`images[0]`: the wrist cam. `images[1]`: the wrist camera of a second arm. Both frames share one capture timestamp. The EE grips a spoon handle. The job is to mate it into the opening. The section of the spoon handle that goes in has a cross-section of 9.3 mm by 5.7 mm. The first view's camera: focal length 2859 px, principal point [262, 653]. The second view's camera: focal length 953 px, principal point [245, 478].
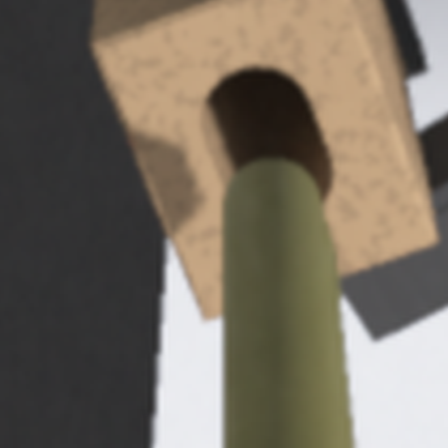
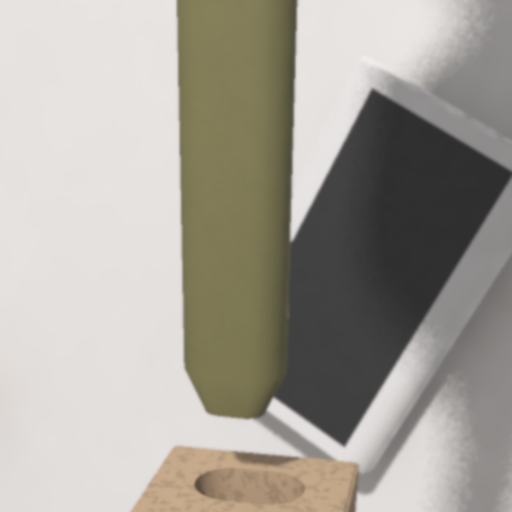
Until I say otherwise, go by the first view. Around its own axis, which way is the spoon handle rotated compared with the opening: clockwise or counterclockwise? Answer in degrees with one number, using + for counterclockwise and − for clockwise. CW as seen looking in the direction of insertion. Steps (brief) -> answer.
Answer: Across its leading end, its midline runs from [251, 218] to [306, 202]
Matched to the opening, that would run from [251, 220] to [305, 201]
So it's rolled about 4° clockwise
=> -4

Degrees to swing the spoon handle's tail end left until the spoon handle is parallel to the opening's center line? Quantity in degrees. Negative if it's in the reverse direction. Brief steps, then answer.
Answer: Leading end at [278, 210]
30 mm back along its center line: [290, 421]
If it were straight, that would be at [290, 421]
The difference has a component of 0.0 px right
At about 20.09 px/mm, that's 0.0 / 20.09 = 0.0 mm
Its tail end leans asin(0.0 / 30) = 0° that way
=> 0

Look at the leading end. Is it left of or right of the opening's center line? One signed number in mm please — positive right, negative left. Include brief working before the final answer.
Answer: Leading end at [278, 210], opening at [267, 147]
Gap along the axis ≈ 7.5 mm
Pushed straight in, it lands at [276, 168]
Its miss has a component of 7.7 px right
Scale that way ≈ 16.36 px/mm
Offset = 7.7 / 16.36 = 0.5 mm
=> 0.5

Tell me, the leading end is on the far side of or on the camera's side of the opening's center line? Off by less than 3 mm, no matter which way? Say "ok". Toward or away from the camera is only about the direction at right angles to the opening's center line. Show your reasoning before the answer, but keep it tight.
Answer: The first view: leading end at [278, 210], opening at [267, 147]
The second view: leading end at [235, 410], opening at [249, 485]
Let g be the gap along the axis, d the offset away from the first view's camera, and s the offset to the right in the first view
s ≈ 0.5 mm
In the first view it looks 3.7 mm out along the axis: 0.33 g + 0.95 d = 3.7
In the second view it looks 6.8 mm out along the axis: 0.89 g + 0.21 d - 0.39 s = 6.8
Solving: g = 7.6 mm, d = 1.3 mm
=> ok
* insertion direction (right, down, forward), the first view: [-0.01, -0.48, 0.87]
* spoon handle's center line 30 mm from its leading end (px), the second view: [236, 49]
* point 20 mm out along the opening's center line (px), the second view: [252, 275]
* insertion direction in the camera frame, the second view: [-0.01, 0.90, 0.44]
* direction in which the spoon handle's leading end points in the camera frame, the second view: [-0.01, 0.90, 0.44]
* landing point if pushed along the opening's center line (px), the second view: [234, 484]
